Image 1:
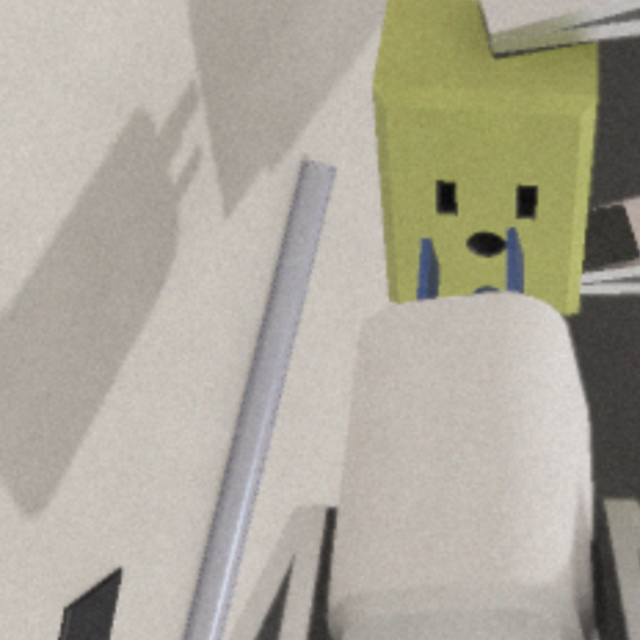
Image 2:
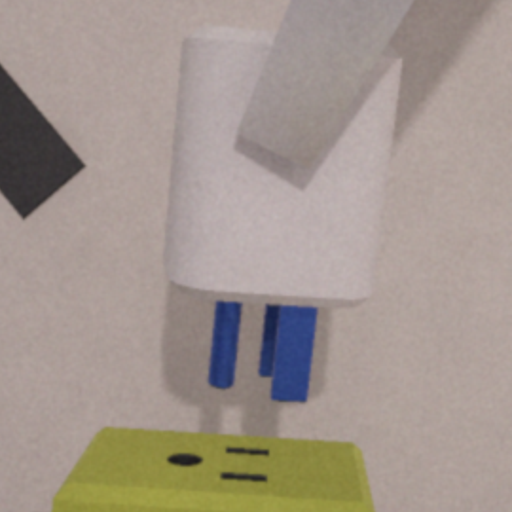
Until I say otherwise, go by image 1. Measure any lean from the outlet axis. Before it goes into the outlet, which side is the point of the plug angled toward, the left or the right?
It's angled toward the left.

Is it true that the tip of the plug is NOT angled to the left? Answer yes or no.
no

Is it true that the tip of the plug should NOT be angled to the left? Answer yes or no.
yes

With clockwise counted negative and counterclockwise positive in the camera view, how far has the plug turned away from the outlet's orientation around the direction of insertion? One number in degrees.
+12°

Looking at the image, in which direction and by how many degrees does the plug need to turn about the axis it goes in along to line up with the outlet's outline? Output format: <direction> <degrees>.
clockwise 12

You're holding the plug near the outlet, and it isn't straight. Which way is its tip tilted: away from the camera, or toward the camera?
away

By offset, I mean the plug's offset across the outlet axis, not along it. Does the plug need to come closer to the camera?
No.
